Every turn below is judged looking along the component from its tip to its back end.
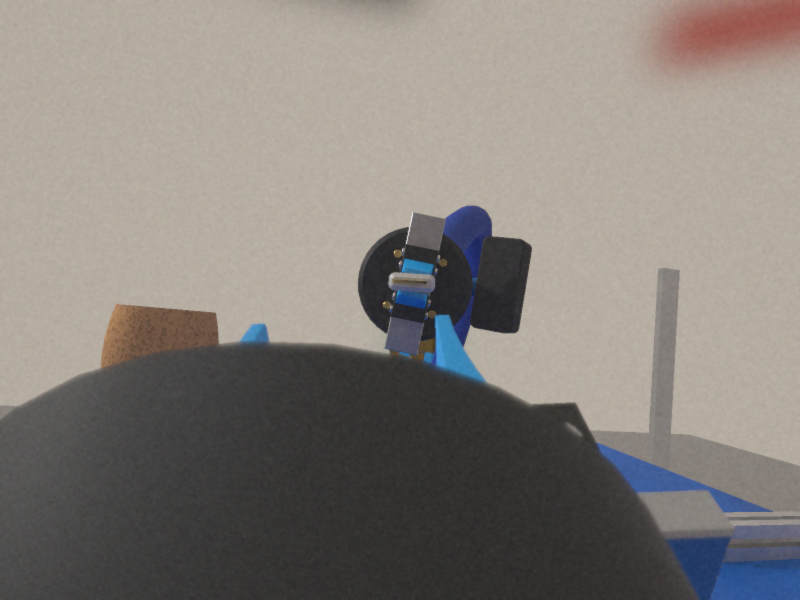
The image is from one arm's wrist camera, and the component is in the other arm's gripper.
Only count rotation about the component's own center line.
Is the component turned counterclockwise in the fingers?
Yes
